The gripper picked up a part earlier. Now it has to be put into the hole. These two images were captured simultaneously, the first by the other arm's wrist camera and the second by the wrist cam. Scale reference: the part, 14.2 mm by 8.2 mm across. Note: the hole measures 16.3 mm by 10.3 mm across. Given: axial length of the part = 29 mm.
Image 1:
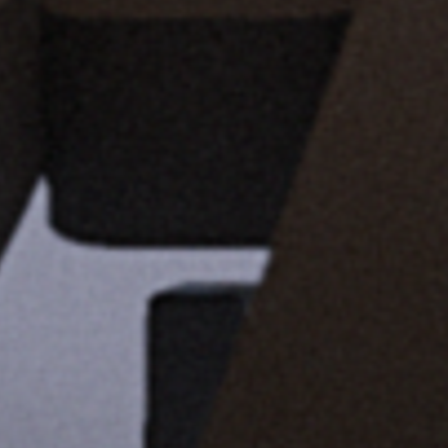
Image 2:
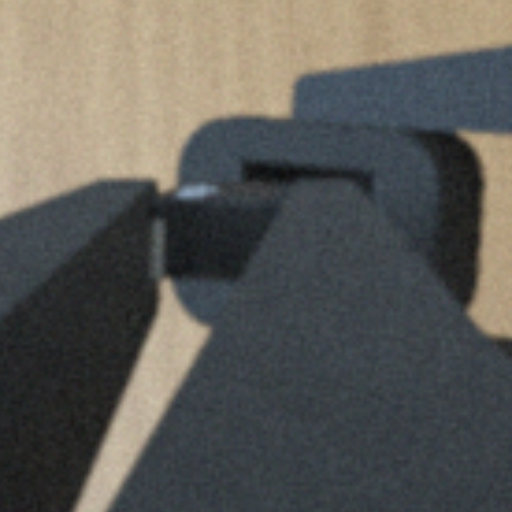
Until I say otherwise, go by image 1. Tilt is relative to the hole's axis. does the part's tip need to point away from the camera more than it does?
no

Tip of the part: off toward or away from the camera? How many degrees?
Away, 16.6°

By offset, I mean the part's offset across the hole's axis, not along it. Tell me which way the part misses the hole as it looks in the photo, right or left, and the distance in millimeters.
Right, 1 millimeter

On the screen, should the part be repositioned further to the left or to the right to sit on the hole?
It should be repositioned further to the left.

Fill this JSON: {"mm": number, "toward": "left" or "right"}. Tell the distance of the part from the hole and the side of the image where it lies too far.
{"mm": 1, "toward": "right"}

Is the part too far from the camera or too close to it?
Too far from the camera, by 3 mm.

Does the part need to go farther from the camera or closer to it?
Closer to the camera, by 3 mm.
